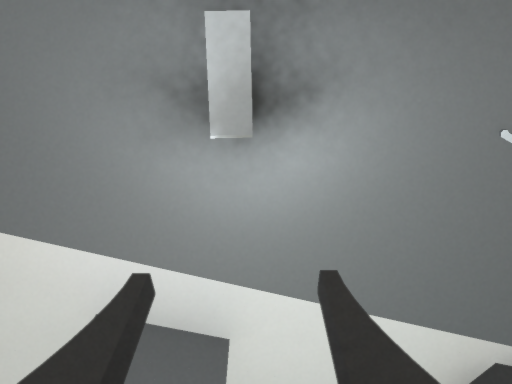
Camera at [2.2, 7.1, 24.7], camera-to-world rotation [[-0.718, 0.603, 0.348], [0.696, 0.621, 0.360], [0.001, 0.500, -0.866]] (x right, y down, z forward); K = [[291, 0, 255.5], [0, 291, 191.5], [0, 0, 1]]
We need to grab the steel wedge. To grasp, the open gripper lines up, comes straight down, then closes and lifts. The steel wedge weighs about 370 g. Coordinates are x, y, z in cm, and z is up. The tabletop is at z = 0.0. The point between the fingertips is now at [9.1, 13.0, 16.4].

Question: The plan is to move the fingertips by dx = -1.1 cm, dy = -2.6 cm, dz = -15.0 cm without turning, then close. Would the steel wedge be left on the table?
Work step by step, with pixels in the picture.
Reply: Open fingertips: [191, 116] and [274, 115]
Their height above the table: 1.3 cm
Way in: clear.
The fingers overlap it by 1.7 cm from their tips.
Width at the pads: 3.1 cm
Once gripped, the pads press on it head-on.
Weight: about 370 g
Center of mass: [231, 91], 1.9 cm horizontally from the middle of where it's gripped
The pads can hold that.
Answer: No
